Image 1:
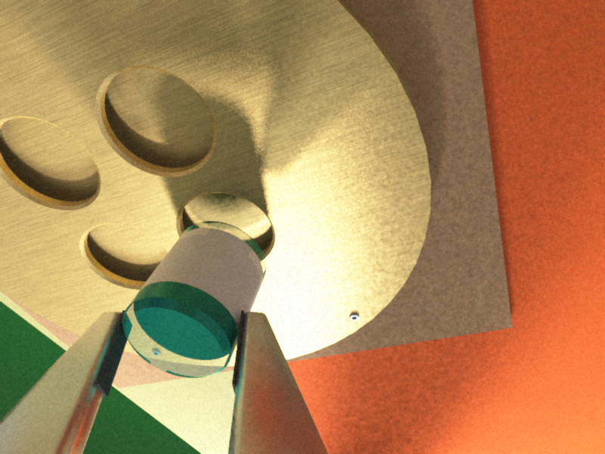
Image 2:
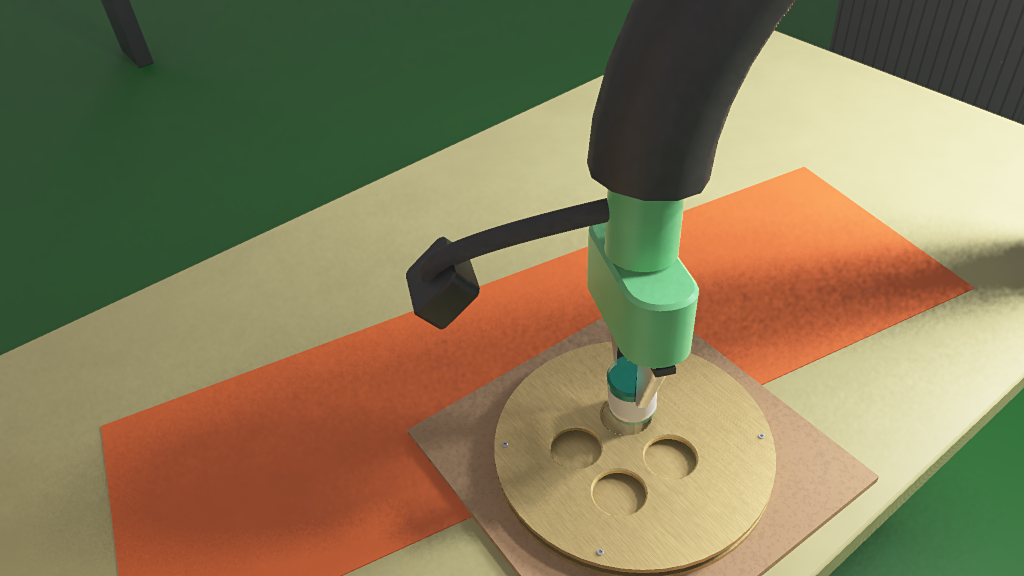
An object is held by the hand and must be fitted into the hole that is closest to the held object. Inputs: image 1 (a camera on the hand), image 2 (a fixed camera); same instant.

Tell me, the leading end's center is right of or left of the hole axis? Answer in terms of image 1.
Right

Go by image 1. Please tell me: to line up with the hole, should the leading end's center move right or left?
Left

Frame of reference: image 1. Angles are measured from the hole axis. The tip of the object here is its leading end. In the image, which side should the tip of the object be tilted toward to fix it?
Left

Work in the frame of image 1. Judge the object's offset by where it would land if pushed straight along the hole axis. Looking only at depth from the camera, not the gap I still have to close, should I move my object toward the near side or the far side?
Toward the near side.

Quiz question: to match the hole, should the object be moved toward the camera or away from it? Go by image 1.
Toward it

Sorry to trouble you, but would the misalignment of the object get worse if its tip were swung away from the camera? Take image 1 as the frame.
Yes
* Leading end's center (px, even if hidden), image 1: (223, 256)
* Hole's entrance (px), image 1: (225, 233)
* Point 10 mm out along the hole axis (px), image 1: (219, 251)
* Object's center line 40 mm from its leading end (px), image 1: (176, 339)
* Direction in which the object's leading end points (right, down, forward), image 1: [0.20, -0.56, 0.81]
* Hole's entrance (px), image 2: (625, 414)
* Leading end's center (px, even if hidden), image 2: (632, 406)
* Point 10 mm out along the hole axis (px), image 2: (626, 405)
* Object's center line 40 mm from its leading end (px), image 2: (631, 375)
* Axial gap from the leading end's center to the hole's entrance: 7.4 mm
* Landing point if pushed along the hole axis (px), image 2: (632, 412)
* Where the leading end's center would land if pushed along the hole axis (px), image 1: (228, 242)
